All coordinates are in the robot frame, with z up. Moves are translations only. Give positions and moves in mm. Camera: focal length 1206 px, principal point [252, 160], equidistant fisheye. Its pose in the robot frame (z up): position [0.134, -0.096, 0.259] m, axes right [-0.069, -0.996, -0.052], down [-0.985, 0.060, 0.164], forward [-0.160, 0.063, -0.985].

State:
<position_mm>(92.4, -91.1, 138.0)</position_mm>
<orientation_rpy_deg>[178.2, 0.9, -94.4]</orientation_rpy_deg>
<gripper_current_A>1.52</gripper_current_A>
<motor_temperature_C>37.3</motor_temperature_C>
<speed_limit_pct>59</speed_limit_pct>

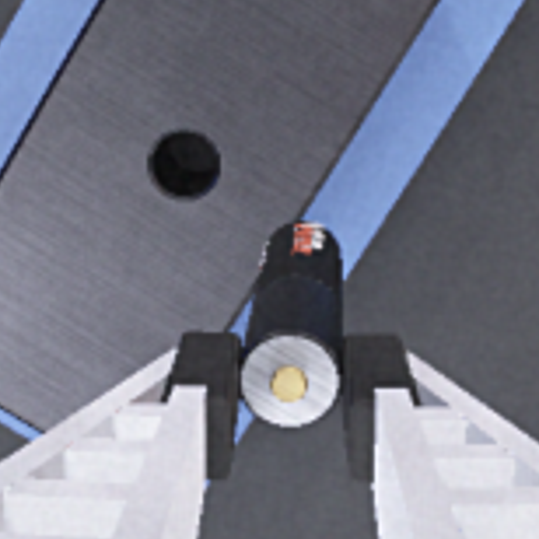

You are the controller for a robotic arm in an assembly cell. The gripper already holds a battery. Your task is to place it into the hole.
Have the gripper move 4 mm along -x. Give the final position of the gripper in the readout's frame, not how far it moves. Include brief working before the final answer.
Now at (92.4, -91.1, 138.0)
Move by (-4.0, 0.0, 0.0)
x: 92.4 - 4.0 = 88.4
y: -91.1 + 0.0 = -91.1
z: 138.0 + 0.0 = 138.0
=> (88.4, -91.1, 138.0)
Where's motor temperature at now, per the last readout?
37.3 C
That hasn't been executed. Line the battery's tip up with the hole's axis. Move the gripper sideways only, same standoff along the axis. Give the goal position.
(99.1, -71.2, 138.0)
